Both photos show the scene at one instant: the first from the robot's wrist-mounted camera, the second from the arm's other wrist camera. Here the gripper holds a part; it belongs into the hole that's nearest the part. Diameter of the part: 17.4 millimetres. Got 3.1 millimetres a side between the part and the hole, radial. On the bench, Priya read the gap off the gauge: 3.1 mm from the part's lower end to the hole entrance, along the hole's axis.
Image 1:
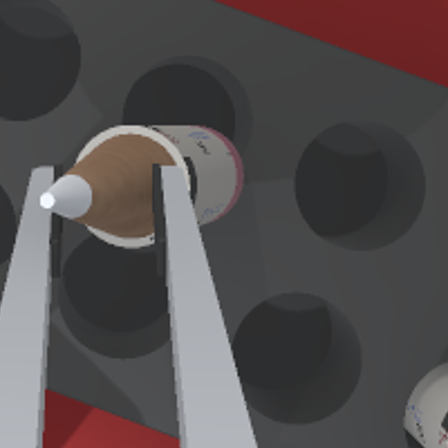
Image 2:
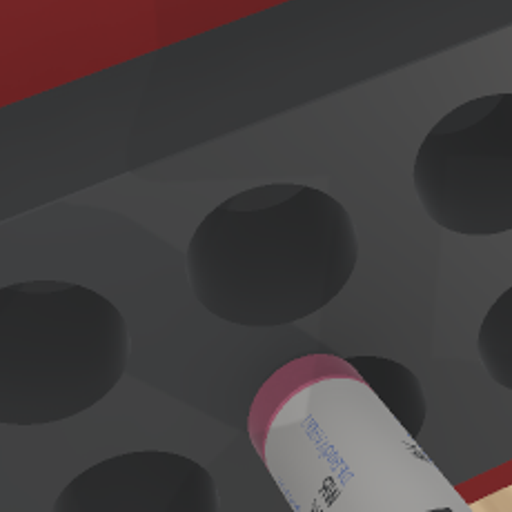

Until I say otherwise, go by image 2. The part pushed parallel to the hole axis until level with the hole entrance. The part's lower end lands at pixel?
[302, 393]

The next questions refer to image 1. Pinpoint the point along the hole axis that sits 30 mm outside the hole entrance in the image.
[199, 119]

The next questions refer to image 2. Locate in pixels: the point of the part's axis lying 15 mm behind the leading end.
[341, 458]

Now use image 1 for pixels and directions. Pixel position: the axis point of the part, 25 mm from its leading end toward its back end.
[165, 179]

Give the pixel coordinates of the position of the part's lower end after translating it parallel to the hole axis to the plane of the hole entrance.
[194, 174]

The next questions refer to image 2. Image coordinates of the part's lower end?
[305, 406]

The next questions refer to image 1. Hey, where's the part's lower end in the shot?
[196, 174]

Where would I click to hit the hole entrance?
[187, 120]

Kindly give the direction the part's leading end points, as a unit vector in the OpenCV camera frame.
[0.27, 0.03, 0.96]

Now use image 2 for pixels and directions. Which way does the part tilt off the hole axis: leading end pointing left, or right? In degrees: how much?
13° left

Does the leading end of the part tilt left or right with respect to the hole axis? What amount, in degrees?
13° left

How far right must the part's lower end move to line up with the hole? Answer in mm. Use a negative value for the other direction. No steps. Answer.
5.9

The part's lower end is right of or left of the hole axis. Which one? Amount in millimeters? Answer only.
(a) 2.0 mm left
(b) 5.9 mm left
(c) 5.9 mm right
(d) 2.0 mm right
b

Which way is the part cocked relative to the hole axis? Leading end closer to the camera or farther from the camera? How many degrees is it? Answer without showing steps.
8° farther

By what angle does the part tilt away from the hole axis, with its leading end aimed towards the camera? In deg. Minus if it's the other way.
-8

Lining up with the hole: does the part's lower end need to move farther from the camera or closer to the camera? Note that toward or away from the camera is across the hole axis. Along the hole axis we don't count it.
Farther

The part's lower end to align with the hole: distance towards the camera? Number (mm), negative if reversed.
-7.7

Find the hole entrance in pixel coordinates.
[350, 419]
